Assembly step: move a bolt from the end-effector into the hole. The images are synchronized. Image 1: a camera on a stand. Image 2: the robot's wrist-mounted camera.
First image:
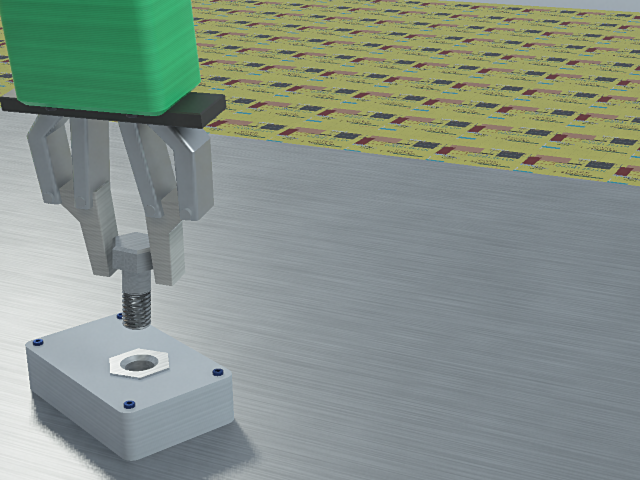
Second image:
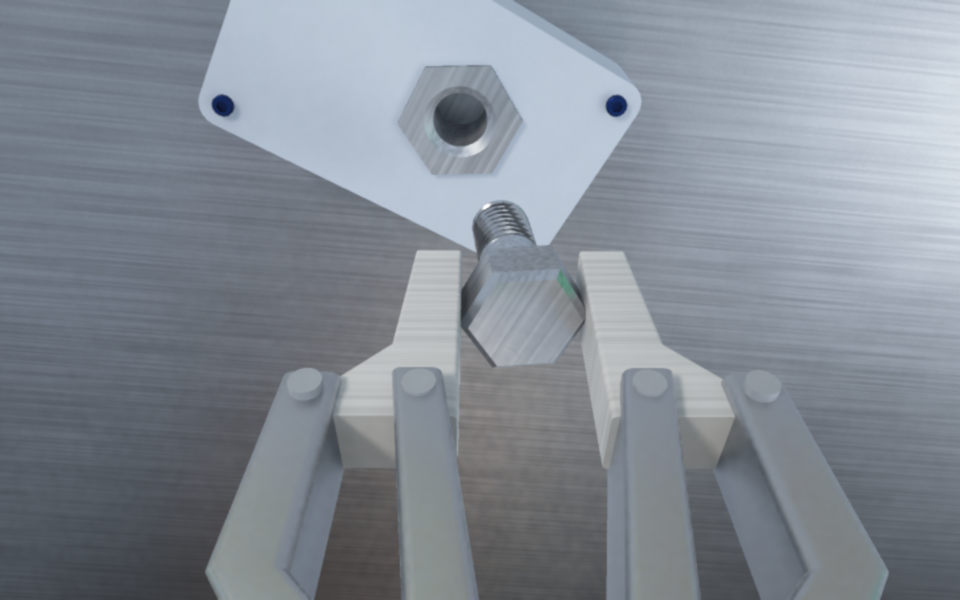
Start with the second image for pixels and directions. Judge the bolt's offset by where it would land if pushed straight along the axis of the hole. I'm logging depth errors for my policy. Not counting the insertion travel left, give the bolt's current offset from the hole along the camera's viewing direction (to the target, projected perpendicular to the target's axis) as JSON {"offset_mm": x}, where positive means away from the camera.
{"offset_mm": 14}
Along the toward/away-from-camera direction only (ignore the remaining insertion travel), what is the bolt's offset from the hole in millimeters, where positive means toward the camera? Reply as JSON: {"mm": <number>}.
{"mm": -14}
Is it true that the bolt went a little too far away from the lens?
Yes
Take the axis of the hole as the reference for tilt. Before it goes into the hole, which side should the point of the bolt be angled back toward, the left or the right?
It should be angled back toward the right.
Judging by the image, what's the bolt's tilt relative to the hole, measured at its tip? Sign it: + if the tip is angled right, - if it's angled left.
-5°
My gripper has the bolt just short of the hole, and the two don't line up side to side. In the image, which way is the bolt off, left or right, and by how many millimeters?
Right, 9 mm
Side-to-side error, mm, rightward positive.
9 mm
